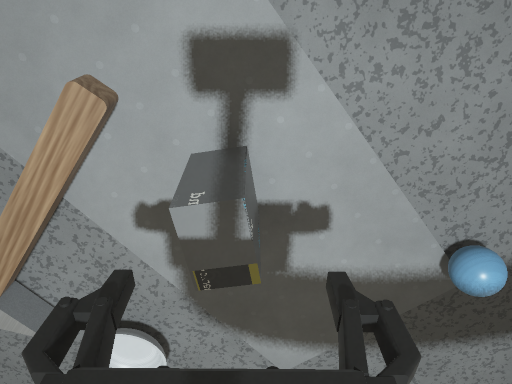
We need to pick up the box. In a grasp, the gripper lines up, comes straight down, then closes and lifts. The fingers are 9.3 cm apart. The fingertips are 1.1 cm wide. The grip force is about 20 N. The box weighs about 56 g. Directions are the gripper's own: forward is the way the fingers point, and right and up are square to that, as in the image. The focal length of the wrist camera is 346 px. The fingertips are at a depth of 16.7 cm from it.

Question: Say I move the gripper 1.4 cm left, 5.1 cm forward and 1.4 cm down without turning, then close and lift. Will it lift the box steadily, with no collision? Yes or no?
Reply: Yes
